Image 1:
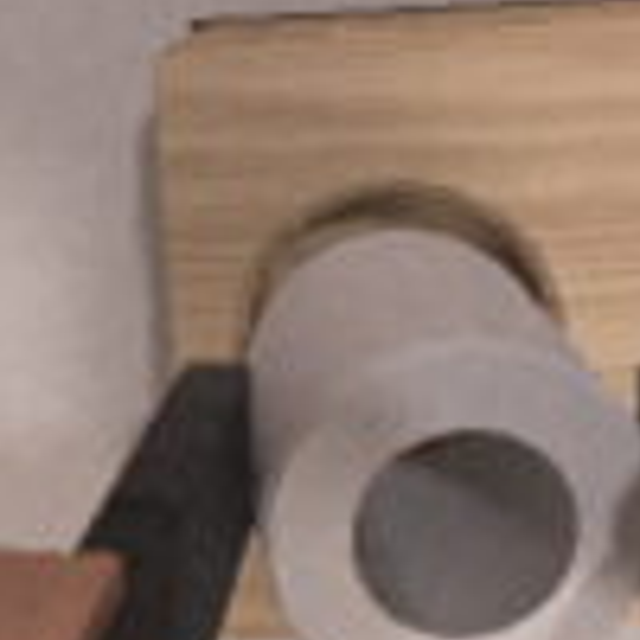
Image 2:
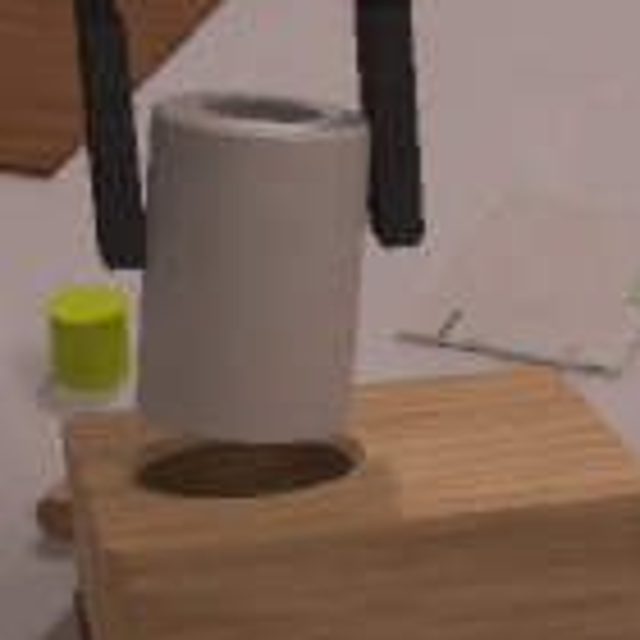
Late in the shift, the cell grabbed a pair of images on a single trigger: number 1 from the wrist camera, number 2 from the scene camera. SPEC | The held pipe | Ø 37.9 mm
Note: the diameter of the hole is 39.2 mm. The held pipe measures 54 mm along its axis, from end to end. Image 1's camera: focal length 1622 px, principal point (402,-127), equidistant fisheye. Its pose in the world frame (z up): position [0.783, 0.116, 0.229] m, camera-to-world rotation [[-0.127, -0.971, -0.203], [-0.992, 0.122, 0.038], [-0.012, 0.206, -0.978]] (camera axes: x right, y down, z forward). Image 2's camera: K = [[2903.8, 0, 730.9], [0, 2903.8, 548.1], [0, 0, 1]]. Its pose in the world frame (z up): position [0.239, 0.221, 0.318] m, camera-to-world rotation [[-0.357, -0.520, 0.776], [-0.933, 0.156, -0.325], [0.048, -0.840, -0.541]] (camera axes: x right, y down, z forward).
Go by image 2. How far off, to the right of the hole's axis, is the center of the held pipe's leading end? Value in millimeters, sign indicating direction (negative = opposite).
0.4
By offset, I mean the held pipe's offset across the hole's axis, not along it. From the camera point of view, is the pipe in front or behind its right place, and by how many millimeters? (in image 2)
In front, 2.1 mm
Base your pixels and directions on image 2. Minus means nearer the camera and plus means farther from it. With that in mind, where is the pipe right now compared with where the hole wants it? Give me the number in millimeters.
-2.1 mm
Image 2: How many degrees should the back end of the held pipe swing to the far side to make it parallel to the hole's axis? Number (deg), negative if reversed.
-1
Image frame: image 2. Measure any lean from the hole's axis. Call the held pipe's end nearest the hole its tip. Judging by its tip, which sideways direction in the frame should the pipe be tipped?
Right
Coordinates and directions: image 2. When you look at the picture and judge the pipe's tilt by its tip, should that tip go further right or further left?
The tip should go further right.
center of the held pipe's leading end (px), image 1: (399,380)
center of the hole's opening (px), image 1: (399,343)
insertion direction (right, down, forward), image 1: [0.03, 0.03, 1.00]
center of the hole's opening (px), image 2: (244,460)
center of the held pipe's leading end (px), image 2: (243,412)
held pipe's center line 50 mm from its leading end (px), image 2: (260,134)
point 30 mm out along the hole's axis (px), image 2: (231,298)
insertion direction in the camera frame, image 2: [0.02, 0.94, 0.34]
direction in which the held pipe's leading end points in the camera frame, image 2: [-0.11, 0.95, 0.30]
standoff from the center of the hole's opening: 9.6 mm
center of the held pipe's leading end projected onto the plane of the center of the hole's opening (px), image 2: (247,463)
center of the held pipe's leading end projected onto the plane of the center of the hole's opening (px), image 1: (401,359)
